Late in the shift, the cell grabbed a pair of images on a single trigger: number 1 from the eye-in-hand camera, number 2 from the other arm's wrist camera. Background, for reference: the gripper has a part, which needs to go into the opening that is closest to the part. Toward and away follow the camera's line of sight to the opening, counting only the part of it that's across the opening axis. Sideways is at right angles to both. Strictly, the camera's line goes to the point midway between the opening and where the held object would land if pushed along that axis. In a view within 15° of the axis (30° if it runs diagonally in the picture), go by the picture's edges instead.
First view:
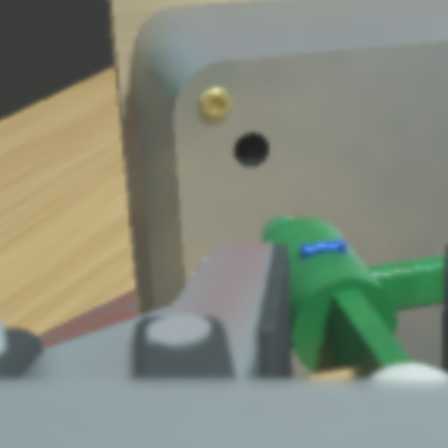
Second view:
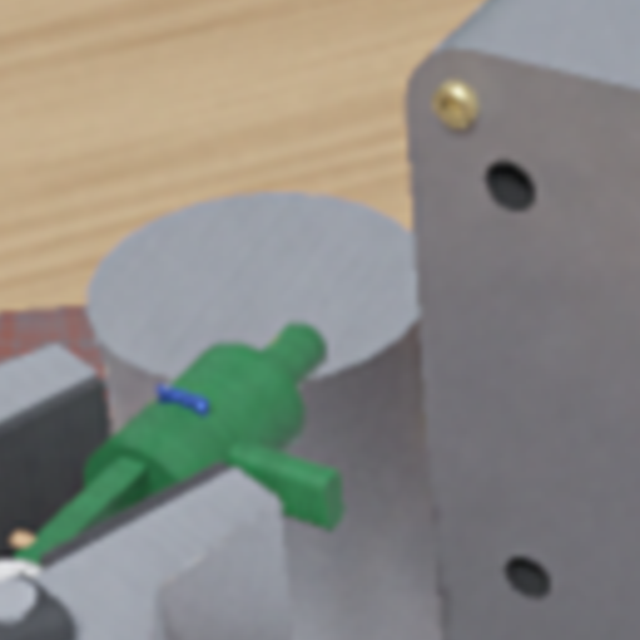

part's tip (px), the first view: x=279, y=233
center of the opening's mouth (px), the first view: x=251, y=150
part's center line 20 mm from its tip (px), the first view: x=332, y=310
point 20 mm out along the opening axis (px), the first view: x=293, y=203
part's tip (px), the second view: x=306, y=343
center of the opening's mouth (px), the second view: x=510, y=186
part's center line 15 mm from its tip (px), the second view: x=205, y=440
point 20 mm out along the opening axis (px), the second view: x=392, y=304
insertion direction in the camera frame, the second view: [0.51, -0.60, 0.61]
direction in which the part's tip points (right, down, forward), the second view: [0.52, -0.60, 0.61]
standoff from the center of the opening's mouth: 27.5 mm
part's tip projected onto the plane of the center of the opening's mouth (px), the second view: x=472, y=179
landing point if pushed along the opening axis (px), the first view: x=224, y=155

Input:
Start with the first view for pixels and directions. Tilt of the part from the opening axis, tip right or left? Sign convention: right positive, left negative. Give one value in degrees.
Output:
0.7

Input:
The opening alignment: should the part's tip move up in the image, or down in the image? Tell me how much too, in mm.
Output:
0.3 mm up

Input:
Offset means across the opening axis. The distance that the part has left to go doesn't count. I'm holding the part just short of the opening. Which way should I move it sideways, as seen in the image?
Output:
Right.

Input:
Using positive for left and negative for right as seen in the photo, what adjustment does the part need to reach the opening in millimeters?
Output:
-3.8 mm

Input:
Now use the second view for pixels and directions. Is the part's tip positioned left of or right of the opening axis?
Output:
left

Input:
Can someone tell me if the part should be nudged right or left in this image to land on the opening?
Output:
It should be nudged right.

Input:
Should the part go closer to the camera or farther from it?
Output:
Closer
